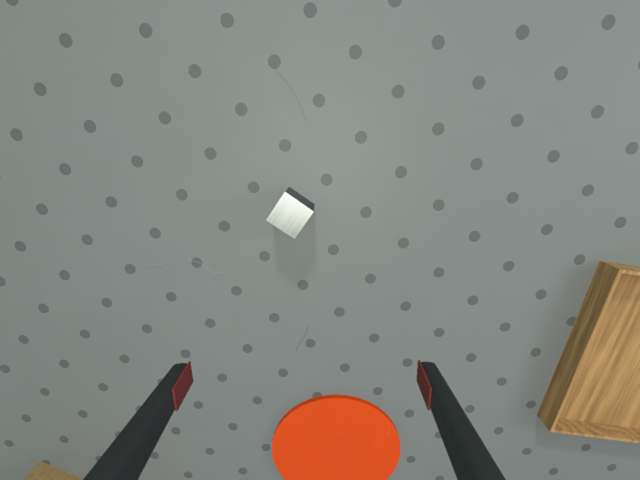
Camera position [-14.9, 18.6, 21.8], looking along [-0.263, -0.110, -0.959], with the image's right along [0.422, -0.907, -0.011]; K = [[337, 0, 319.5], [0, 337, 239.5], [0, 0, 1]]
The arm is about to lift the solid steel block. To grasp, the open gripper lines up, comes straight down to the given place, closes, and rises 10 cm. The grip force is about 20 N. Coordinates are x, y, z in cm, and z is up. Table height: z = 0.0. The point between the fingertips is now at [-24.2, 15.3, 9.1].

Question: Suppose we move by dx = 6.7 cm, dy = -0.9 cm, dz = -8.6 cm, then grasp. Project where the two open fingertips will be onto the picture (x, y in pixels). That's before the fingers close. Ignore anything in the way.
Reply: [288, 207] and [445, 205]

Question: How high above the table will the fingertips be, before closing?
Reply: 0.5 cm

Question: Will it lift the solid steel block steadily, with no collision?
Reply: No.
